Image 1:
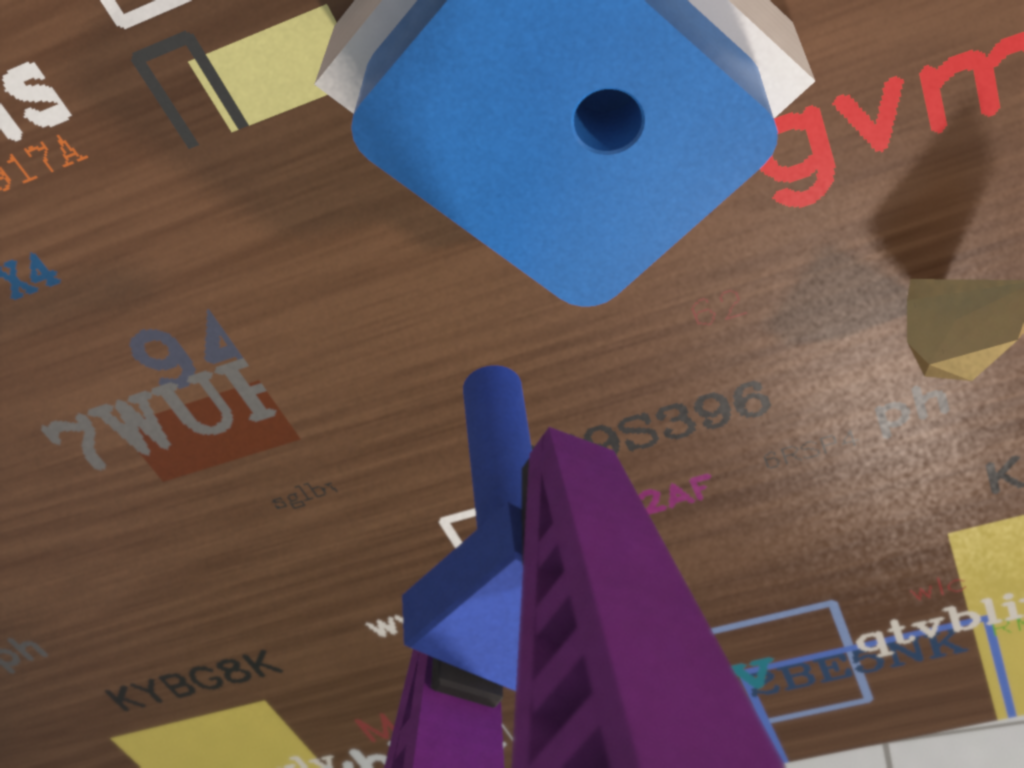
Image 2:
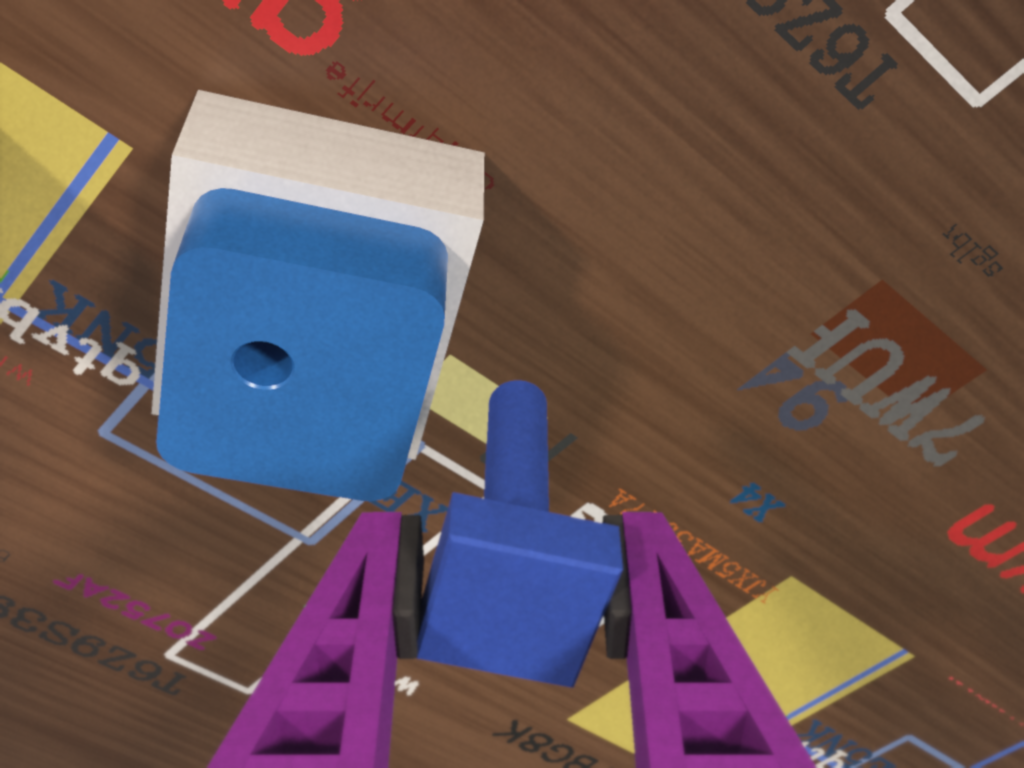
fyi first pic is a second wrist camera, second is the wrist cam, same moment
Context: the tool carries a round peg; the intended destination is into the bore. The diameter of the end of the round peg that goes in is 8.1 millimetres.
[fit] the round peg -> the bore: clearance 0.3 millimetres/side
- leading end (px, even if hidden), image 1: (491, 384)
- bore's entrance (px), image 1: (607, 121)
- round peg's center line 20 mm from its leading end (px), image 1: (505, 490)
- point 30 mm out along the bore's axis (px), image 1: (618, 253)
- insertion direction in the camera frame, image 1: [0.02, -0.64, 0.77]
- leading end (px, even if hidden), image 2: (517, 402)
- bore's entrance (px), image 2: (262, 365)
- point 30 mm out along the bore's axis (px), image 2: (228, 515)
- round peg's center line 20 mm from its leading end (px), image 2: (516, 492)
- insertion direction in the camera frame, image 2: [-0.01, -0.66, 0.75]
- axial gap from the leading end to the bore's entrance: 10.8 mm
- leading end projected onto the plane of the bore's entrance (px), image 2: (516, 353)
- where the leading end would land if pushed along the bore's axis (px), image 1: (494, 337)

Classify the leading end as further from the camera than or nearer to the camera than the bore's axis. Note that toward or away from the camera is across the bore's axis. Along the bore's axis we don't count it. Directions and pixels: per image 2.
nearer

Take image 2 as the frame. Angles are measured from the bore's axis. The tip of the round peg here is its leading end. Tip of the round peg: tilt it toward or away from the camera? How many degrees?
Toward, 7°

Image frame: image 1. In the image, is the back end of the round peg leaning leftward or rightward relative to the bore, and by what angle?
Rightward, 7°

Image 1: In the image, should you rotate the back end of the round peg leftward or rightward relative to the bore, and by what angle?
Leftward, 7°
